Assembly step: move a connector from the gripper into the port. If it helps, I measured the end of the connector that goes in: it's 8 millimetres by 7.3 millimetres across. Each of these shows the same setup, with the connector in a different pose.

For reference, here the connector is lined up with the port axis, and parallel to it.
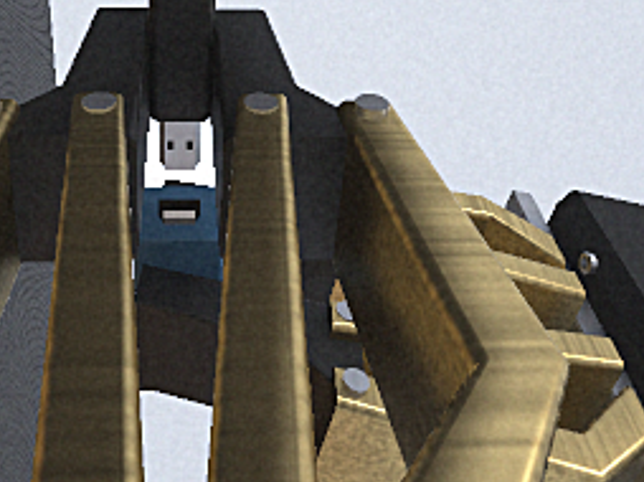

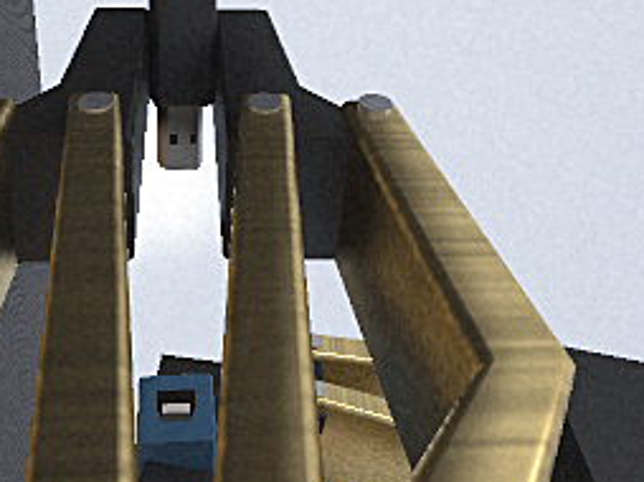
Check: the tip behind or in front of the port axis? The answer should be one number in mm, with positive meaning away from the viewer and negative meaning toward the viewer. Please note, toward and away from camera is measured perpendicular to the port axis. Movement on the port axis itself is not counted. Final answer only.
-3.0
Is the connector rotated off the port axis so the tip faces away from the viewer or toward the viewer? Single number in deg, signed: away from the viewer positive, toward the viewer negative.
-20
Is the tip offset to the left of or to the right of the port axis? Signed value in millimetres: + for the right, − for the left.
0.2
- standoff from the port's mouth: 67.1 mm

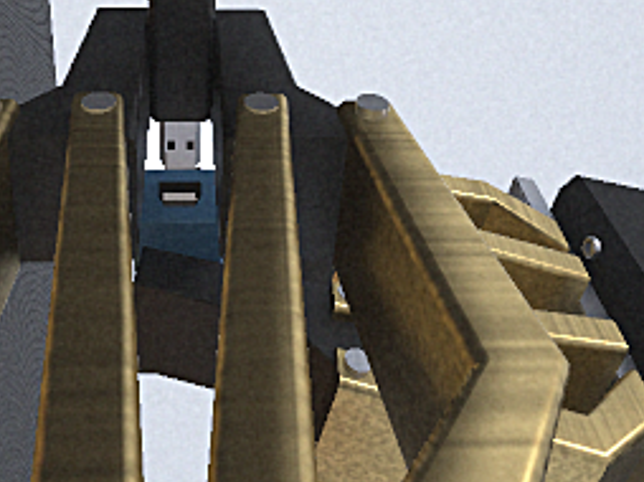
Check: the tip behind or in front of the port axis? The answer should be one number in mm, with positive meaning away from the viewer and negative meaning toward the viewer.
-0.1
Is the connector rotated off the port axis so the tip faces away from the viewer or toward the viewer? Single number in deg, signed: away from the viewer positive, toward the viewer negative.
0
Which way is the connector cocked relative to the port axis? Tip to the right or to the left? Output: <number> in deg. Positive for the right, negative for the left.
0
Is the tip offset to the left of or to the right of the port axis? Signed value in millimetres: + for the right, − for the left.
0.0
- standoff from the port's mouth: 8.4 mm

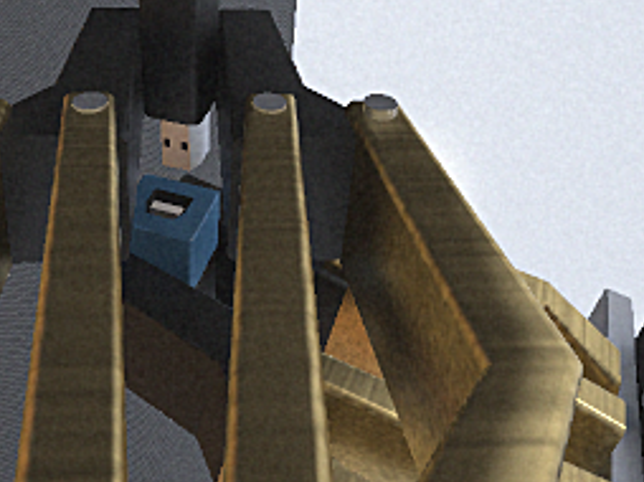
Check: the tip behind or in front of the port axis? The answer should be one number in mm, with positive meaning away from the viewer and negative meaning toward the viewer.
0.6
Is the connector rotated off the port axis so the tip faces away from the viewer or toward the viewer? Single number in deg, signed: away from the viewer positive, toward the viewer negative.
3
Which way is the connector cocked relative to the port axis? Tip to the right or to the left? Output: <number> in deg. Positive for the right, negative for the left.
2
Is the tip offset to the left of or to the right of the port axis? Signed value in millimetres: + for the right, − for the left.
3.0
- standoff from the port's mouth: 10.5 mm

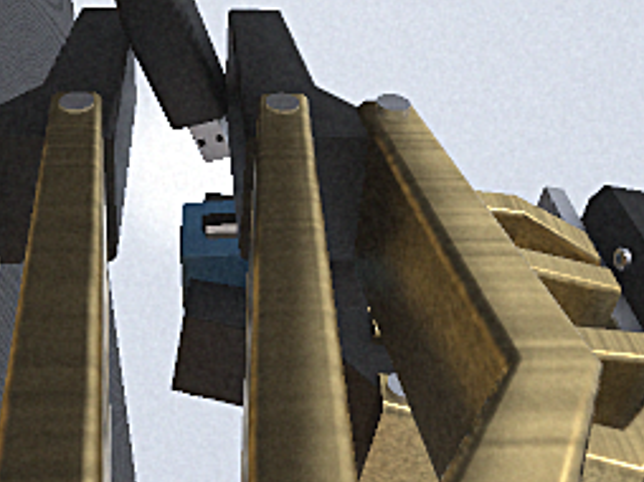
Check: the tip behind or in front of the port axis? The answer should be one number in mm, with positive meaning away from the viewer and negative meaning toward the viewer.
0.2
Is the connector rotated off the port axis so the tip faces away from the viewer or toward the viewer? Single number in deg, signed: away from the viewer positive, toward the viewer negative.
9
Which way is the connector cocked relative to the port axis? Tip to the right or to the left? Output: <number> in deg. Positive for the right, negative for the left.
17
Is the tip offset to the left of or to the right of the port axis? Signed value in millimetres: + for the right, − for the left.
0.0
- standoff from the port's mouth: 19.4 mm

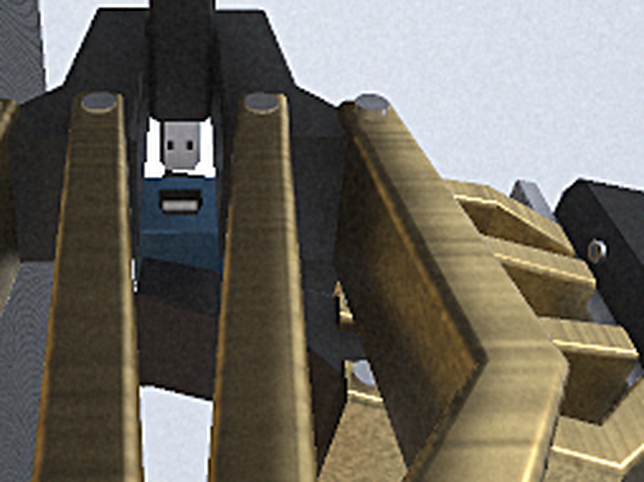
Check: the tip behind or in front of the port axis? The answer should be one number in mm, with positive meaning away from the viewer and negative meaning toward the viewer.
3.0
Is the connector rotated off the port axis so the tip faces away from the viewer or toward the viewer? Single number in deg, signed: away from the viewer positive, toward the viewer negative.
0
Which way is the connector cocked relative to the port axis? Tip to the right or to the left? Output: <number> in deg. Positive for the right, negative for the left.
0
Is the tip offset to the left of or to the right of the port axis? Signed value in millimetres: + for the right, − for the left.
-0.2
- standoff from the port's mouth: 7.8 mm

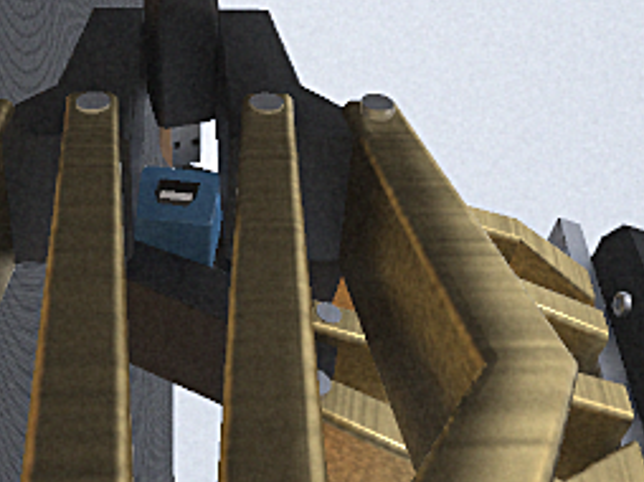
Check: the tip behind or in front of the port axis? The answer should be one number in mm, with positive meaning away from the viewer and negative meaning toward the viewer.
0.6
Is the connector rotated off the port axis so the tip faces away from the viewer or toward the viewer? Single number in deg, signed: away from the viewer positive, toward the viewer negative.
9
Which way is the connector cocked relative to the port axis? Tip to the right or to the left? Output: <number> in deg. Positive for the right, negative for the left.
1
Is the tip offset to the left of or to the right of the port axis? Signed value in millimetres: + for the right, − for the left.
1.1
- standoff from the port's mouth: 9.1 mm

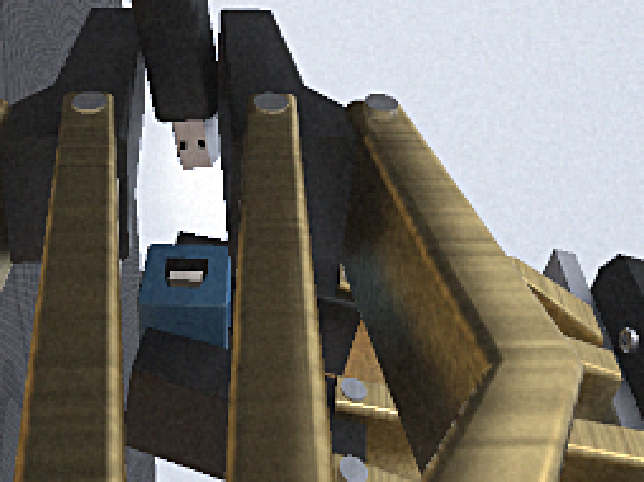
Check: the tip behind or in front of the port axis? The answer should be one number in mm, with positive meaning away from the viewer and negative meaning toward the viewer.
6.1
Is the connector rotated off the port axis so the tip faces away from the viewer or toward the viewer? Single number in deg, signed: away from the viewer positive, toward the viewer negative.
-1
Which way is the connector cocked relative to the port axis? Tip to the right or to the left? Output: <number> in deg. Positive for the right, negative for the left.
8
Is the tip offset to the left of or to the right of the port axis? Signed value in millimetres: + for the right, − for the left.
3.1
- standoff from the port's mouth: 22.4 mm
